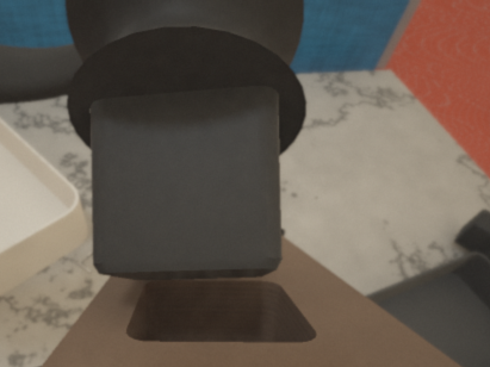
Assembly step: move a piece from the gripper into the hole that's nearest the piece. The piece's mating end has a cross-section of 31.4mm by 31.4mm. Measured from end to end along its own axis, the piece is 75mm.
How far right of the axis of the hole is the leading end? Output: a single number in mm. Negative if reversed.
-4.8

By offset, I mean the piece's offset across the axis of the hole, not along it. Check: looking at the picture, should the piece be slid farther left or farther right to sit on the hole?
Farther right

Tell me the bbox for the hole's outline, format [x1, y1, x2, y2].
[121, 280, 324, 342]

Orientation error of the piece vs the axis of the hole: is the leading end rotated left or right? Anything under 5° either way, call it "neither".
neither

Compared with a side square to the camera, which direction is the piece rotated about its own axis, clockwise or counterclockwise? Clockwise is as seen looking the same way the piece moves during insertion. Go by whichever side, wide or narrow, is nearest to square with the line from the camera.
clockwise

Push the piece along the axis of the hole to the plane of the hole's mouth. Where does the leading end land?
x=192, y=302

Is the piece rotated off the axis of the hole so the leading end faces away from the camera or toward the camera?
toward

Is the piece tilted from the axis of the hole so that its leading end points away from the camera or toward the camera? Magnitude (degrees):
toward, 20°

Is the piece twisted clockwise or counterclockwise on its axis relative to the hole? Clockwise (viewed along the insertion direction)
clockwise

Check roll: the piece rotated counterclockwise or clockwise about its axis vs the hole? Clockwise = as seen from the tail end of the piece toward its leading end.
clockwise

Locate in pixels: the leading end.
x=192, y=275

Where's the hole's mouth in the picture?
x=216, y=304

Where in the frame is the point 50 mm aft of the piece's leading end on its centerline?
x=187, y=29

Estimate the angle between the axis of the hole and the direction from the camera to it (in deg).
68°

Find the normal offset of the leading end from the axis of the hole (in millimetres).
4.9 mm
